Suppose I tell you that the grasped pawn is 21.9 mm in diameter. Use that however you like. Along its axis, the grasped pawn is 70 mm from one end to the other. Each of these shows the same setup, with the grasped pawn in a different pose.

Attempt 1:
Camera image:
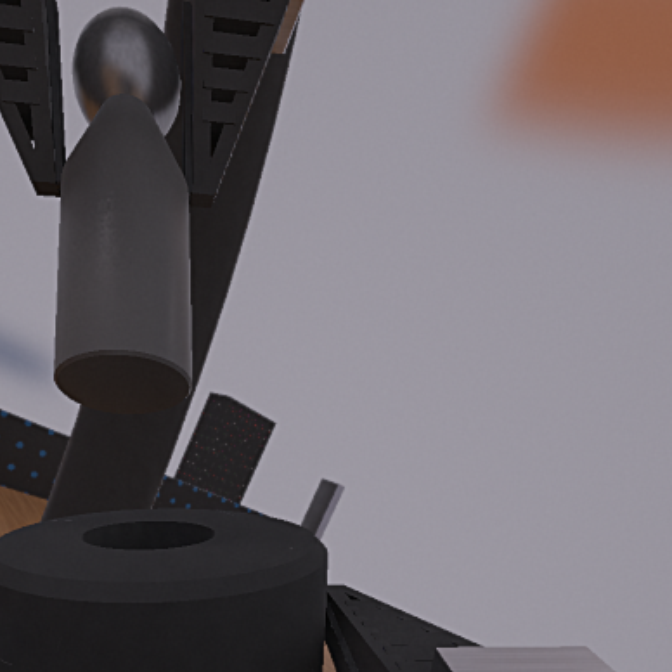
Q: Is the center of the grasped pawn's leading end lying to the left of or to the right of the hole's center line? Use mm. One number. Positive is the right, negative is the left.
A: -3.3
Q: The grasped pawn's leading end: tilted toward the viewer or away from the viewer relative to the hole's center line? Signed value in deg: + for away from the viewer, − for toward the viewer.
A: -21
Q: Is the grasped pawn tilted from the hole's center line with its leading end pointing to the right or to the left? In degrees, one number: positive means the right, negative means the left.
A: -2
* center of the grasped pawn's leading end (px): [124, 388]

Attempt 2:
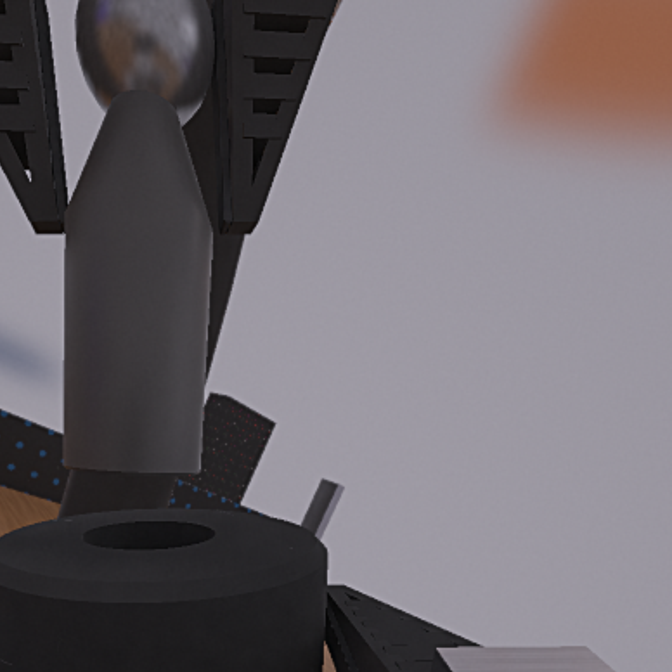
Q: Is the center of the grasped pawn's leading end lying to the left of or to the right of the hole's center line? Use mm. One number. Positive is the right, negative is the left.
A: -2.4
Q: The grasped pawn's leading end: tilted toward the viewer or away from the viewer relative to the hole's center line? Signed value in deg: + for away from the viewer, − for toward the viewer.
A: -1
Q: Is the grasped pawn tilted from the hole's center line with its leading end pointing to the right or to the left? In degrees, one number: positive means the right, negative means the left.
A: -4
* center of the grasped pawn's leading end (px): [133, 470]

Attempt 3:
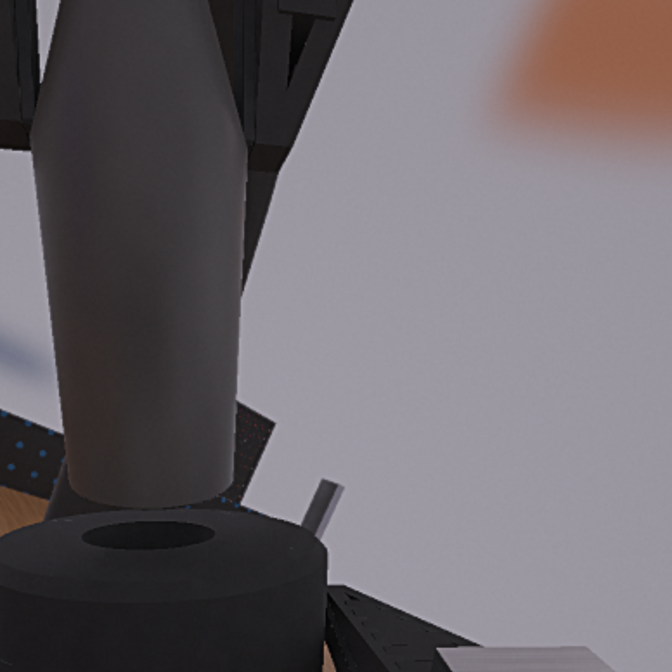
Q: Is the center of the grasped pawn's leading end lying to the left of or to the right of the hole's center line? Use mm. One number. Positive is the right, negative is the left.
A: 0.7
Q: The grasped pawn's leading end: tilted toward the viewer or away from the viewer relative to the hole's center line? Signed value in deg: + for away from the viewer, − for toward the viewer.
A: 15
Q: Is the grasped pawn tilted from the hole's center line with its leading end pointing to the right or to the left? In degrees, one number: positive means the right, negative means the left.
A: 1
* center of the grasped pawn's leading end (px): [152, 478]

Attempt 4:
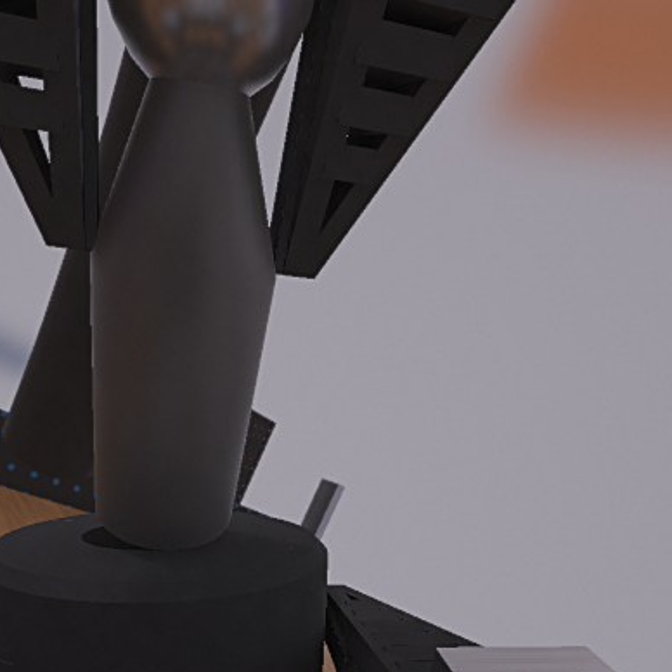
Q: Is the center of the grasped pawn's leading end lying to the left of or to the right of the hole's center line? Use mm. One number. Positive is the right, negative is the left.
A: 2.6
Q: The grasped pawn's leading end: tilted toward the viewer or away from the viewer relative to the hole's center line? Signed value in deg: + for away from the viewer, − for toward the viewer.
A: 27
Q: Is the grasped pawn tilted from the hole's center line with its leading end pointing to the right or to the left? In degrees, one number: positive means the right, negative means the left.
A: -4
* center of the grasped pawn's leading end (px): [164, 508]

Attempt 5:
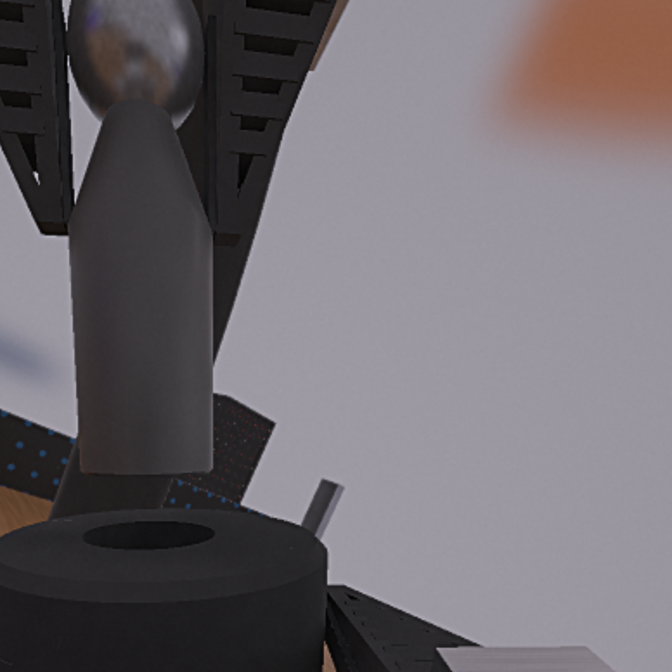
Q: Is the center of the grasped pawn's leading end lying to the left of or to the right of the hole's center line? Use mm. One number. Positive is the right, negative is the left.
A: 0.0
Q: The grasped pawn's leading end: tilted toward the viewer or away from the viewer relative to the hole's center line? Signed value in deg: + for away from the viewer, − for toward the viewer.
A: 0
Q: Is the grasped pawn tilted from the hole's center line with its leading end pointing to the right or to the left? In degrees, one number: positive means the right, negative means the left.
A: 0
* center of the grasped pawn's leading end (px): [147, 471]

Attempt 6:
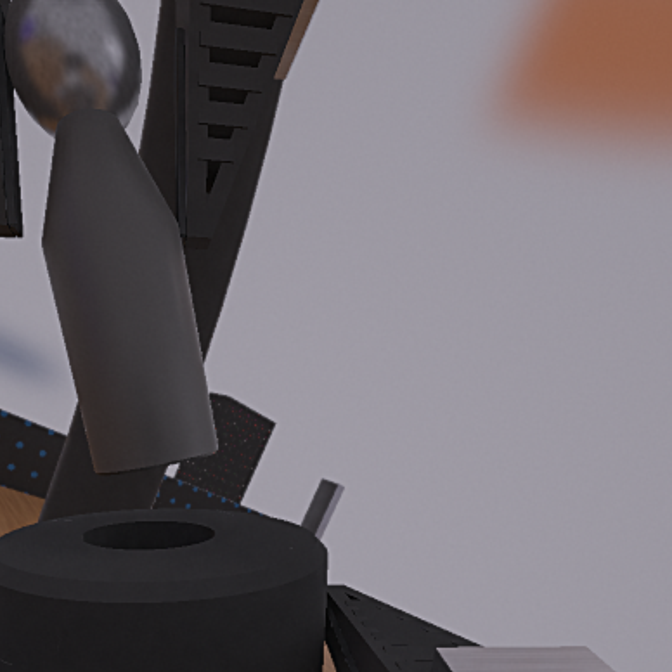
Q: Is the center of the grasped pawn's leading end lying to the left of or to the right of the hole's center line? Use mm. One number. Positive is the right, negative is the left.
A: 1.8
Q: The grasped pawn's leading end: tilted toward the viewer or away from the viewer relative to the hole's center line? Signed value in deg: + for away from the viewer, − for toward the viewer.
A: 1
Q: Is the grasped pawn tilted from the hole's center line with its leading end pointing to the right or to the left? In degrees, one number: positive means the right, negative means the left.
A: 10
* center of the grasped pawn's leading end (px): [157, 462]

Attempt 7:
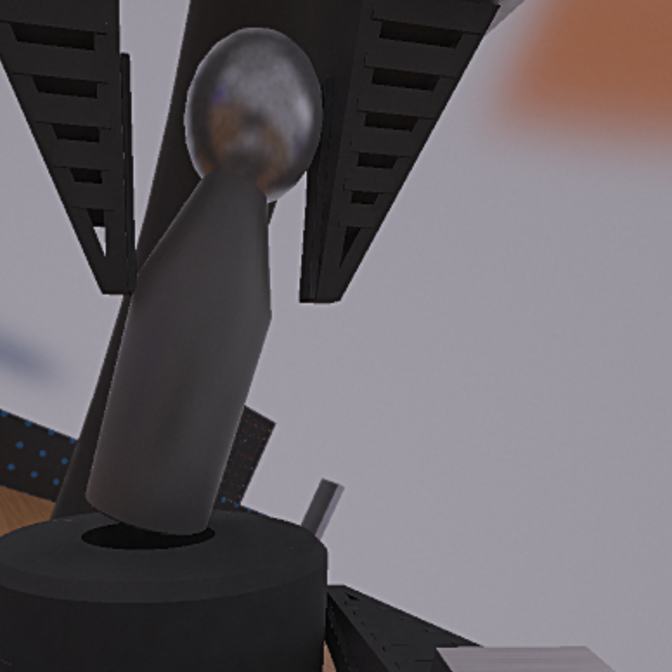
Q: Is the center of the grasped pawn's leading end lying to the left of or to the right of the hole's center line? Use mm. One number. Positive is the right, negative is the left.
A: -0.3
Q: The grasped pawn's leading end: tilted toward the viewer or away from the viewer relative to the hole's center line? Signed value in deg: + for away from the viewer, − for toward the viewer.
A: 8
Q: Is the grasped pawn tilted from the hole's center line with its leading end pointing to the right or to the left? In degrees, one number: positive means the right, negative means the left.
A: -16
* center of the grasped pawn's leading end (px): [147, 511]

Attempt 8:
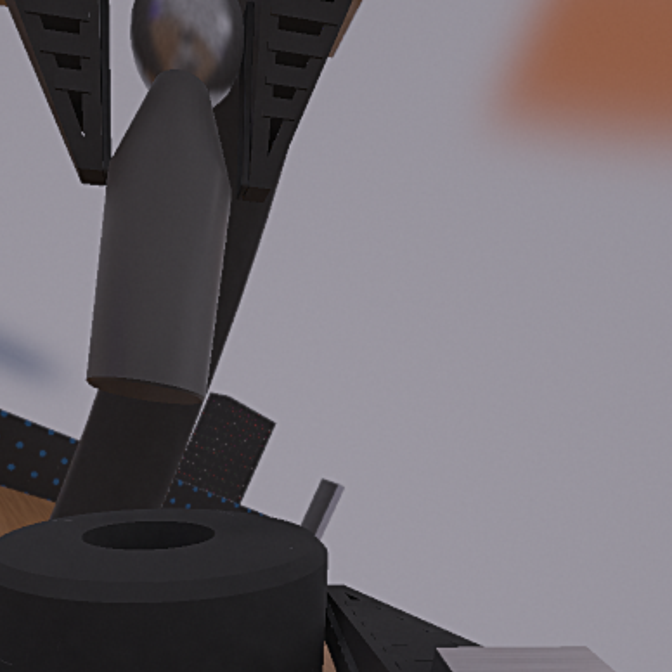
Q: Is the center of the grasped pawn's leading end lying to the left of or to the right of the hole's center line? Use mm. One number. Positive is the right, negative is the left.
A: 0.1
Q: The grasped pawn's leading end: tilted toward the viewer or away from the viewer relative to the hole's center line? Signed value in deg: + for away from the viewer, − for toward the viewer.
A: -4
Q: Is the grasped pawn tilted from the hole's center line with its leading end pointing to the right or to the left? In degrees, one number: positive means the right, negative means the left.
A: -8
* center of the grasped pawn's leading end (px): [146, 393]
